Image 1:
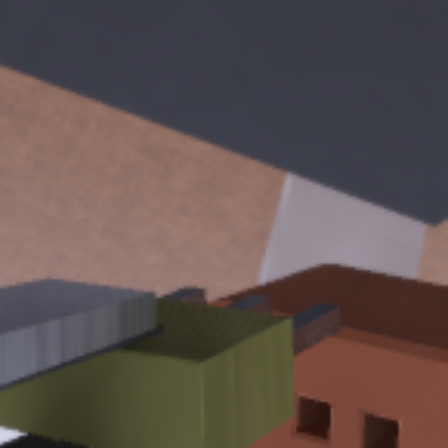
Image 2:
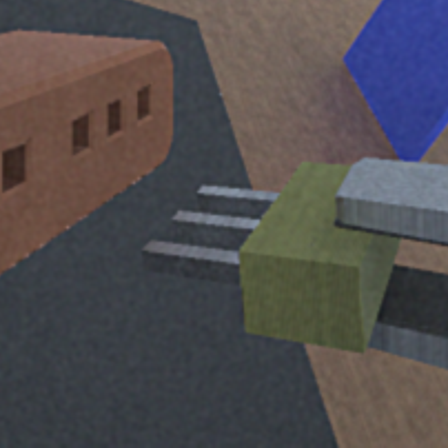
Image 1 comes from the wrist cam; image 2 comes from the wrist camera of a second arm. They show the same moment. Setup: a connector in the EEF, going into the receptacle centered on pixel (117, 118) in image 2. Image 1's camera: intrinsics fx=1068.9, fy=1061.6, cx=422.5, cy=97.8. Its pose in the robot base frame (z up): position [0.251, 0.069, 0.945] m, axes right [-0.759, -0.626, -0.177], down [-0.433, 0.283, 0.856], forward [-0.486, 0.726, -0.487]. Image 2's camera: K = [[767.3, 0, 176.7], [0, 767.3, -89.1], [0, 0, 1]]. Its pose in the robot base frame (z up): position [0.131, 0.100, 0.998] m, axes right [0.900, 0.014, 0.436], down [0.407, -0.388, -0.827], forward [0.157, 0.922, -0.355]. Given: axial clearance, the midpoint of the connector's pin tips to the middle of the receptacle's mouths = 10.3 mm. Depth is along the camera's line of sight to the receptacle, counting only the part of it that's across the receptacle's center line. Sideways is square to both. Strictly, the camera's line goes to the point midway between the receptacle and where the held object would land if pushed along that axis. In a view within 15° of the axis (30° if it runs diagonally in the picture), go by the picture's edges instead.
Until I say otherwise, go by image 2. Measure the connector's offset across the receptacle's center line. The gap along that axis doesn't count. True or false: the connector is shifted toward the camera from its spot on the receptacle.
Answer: False
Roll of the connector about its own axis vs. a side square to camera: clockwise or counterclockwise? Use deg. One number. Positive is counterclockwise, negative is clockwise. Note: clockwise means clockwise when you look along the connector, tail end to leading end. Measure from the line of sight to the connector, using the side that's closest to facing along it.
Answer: +27
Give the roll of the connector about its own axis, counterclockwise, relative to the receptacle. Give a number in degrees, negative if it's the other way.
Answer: +4
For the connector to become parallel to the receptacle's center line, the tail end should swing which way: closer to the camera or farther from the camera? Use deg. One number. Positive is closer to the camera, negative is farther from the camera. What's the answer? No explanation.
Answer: -1
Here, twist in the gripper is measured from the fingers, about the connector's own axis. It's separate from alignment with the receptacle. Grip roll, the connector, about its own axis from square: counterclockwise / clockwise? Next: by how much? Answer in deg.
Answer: 0 degrees
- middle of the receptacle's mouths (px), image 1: [311, 419]
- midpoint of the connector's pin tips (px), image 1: [261, 307]
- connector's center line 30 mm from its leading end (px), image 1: [124, 371]
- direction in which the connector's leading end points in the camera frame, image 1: [0.44, -0.10, 0.89]
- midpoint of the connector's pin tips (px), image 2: [176, 224]
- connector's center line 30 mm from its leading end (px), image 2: [334, 243]
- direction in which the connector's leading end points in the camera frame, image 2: [-0.91, 0.06, 0.42]
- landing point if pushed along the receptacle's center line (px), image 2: [127, 215]
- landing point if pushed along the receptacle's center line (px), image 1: [297, 293]
